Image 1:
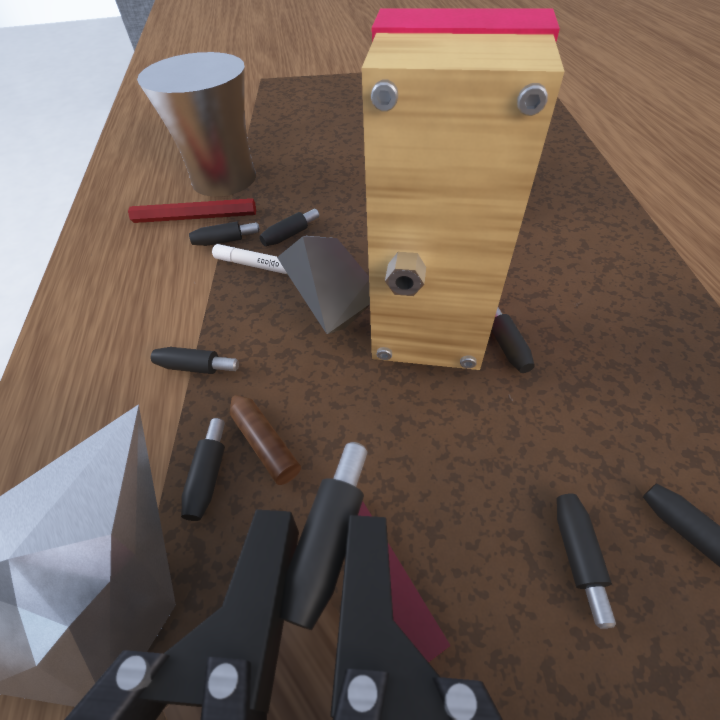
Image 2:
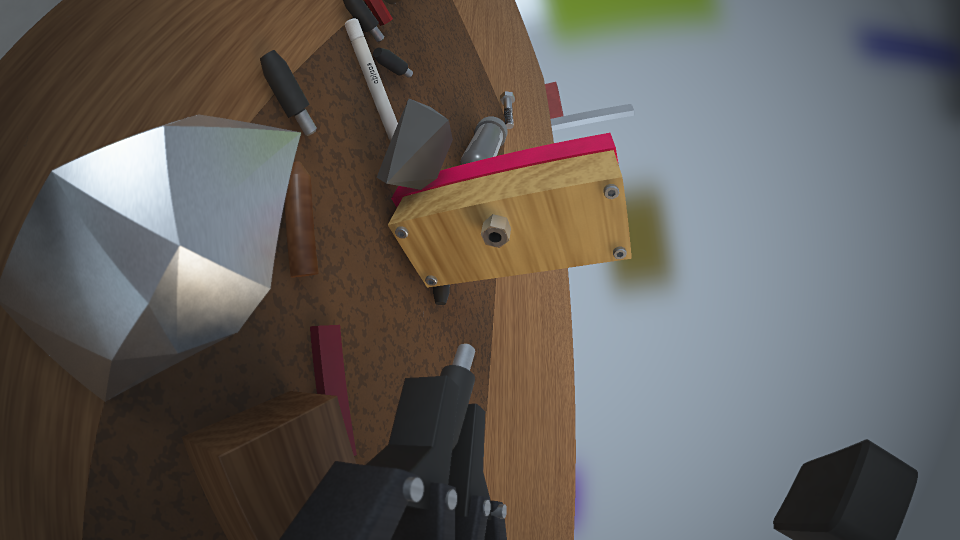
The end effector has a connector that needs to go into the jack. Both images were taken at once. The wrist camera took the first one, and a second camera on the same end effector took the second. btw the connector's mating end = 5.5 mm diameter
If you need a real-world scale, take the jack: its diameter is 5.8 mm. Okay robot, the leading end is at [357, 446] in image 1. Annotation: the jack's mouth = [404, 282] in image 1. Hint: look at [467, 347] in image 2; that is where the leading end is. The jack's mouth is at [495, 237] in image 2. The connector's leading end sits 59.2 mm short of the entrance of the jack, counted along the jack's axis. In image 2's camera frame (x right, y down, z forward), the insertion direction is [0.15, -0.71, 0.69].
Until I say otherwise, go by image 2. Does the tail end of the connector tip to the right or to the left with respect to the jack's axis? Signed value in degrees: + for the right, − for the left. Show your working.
Leading end at [467, 347]
10 mm back along its center line: [459, 373]
If it were straight, that would be at [461, 375]
The difference has a component of 2.6 px to the left
At about 3.42 px/mm, that's 2.6 / 3.42 = 0.8 mm
Its tail end leans asin(0.8 / 10) = 5° that way, so its leading end points to the right
=> -5
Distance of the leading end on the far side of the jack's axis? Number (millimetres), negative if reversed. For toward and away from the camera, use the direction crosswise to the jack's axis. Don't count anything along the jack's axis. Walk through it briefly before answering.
Image 2: leading end at [467, 347], jack at [495, 237]
Image 1: leading end at [357, 446], jack at [404, 282]
Let g be the gap along the axis, d the offset away from image 2's camera, and s the offset to the right in image 2
s ≈ -1.9 mm
In image 2 it looks 34.8 mm out along the axis: 0.65 g + 0.76 d + 0.01 s = 34.8
In image 1 it looks -5.3 mm across the axis (right is positive): 0.92 d + 0.39 s = -5.3
Solving: g = 59.4 mm, d = -5.0 mm
=> -5.0
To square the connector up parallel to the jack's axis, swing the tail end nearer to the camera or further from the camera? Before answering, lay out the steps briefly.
If it were straight, the connector would be seen about 59° from end-on
It's seen about 52° from end-on
Its tail end leans 59 - 52 = 7° nearer to the camera, so its leading end points further from the camera
=> Further
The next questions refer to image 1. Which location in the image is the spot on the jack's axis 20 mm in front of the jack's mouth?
[397, 329]
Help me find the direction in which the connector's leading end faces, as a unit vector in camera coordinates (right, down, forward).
[0.30, -0.77, 0.57]
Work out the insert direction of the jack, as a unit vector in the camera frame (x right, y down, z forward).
[0.16, -0.78, 0.60]
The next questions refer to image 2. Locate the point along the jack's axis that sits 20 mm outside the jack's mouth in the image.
[488, 270]
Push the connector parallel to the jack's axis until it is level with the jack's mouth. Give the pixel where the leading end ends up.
[492, 227]
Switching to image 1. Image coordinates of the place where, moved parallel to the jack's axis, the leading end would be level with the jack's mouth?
[388, 280]
